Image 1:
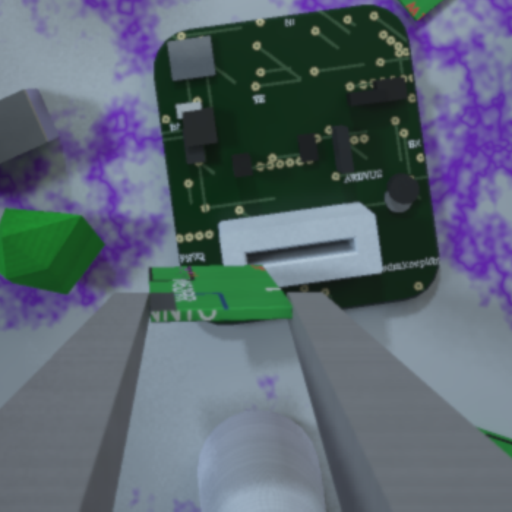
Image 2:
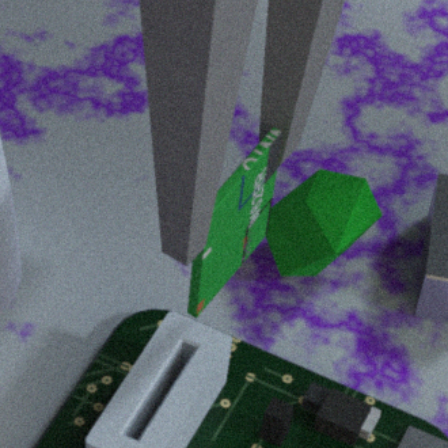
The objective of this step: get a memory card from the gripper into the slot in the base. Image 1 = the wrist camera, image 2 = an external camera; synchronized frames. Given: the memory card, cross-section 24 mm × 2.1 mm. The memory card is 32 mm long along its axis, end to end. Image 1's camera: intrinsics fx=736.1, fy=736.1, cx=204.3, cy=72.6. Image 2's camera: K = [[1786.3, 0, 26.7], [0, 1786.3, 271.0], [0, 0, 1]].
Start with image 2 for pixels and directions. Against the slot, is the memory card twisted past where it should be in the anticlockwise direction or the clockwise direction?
clockwise

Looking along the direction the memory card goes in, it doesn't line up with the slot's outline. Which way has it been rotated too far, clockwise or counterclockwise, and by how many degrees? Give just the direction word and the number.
clockwise 8

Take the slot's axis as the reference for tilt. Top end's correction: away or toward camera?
away

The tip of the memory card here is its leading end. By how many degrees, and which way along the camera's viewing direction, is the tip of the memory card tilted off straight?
5° away from the camera

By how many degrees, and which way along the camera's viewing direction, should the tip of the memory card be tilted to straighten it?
5° toward the camera

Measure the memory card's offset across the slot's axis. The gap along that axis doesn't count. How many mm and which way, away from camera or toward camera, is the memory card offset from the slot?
19 mm away from the camera.

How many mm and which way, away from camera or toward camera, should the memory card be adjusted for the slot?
19 mm toward the camera.

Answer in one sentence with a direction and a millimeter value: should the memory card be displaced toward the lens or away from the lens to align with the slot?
It should be displaced 19 mm toward the lens.

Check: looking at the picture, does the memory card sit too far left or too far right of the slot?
Too far right

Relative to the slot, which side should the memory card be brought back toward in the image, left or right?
Left
